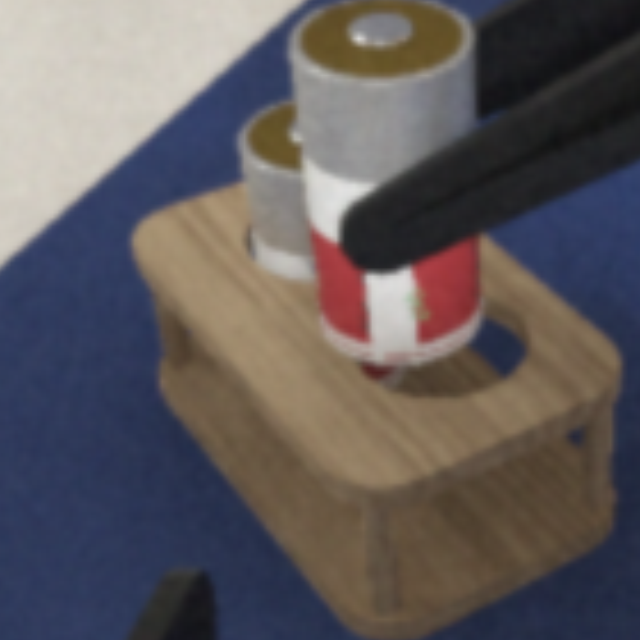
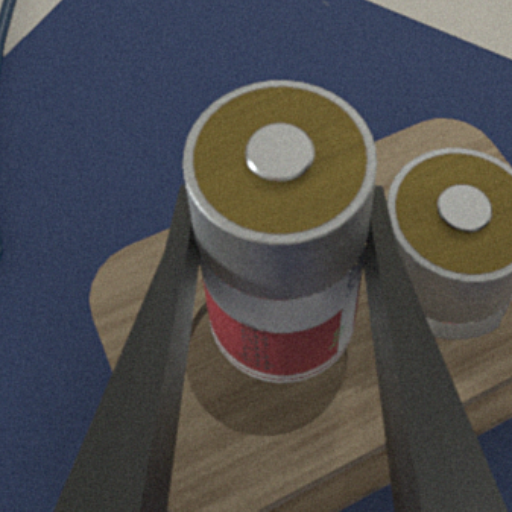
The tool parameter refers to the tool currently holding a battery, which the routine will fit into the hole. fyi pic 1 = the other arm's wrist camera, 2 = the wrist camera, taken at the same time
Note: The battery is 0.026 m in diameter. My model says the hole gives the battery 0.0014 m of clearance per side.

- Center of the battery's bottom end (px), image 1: x=401, y=314
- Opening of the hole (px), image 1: x=441, y=341
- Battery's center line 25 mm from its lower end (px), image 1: x=392, y=184
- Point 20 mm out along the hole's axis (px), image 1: x=436, y=239
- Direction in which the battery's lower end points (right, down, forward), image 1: [-0.02, 0.78, 0.63]
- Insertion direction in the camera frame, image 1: [-0.02, 0.78, 0.62]
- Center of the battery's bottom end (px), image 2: x=282, y=309
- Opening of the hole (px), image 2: x=265, y=351
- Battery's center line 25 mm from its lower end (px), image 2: x=281, y=243
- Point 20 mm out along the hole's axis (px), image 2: x=264, y=303
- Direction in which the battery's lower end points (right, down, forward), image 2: [0.02, 0.64, 0.77]
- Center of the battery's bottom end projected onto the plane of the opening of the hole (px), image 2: x=282, y=318
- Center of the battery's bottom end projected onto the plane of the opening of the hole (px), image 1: x=402, y=333

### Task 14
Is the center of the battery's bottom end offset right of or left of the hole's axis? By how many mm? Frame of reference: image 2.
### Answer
3.1 mm right

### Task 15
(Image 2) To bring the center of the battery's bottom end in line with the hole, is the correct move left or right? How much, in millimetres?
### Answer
3.1 mm left

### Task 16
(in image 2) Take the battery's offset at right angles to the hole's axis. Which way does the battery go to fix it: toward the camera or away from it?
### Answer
Toward the camera, 5.9 mm.

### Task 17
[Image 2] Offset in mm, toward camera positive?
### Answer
-5.9 mm
